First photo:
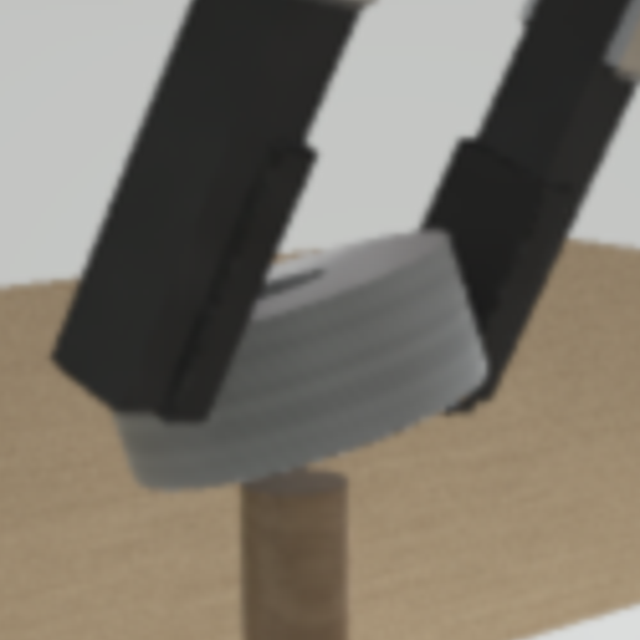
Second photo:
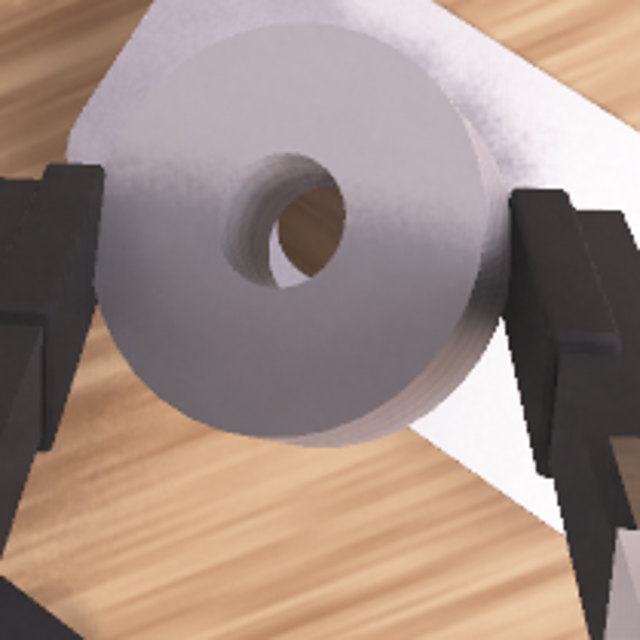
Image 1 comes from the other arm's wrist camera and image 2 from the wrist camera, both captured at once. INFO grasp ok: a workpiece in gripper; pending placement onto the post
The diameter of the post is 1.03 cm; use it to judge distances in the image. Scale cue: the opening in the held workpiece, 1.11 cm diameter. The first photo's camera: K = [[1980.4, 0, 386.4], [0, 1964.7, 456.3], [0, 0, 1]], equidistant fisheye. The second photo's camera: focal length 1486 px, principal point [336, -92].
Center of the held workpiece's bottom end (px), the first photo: [310, 423]
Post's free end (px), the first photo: [294, 481]
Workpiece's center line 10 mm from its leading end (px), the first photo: [277, 321]
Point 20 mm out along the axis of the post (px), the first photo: [292, 269]
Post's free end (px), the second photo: [330, 226]
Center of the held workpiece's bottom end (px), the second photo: [327, 247]
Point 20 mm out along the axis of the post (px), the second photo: [297, 241]
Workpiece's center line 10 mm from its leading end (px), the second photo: [292, 226]
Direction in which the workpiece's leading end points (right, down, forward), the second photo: [0.29, 0.38, 0.88]
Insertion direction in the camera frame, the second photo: [0.13, 0.15, 0.98]
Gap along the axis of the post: 6 mm
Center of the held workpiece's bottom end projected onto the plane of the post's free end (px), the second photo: [335, 243]
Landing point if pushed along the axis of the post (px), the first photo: [310, 482]

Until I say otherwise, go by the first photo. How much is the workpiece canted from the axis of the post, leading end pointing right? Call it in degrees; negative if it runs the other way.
17.0

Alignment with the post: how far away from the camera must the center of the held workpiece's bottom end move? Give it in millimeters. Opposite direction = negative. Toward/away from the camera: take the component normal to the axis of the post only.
1

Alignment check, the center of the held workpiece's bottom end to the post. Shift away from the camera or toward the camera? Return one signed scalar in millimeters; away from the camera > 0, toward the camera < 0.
1

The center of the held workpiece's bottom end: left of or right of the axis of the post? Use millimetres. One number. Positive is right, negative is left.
2

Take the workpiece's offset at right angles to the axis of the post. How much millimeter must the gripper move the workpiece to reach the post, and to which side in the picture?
2 mm to the left
